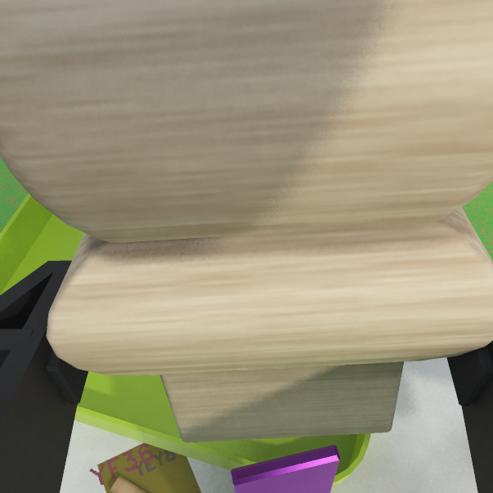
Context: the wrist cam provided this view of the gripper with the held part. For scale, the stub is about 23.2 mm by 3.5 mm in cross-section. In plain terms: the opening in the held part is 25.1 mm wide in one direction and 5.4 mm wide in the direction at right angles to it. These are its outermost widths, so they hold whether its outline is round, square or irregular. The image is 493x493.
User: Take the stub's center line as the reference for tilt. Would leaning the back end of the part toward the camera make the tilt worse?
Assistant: No

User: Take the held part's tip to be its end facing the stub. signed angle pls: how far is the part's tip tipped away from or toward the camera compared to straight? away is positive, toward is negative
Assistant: -8°

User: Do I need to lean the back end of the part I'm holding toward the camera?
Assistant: Yes.

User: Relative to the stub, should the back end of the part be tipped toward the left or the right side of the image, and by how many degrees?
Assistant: Toward the right side, 4 degrees

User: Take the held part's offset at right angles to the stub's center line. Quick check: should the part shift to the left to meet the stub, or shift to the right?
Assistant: It should shift to the right.

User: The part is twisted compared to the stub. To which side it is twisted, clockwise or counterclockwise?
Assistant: Clockwise

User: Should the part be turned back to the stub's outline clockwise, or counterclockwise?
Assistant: counterclockwise

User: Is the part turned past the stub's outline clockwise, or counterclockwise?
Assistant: clockwise

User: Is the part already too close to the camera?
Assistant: No
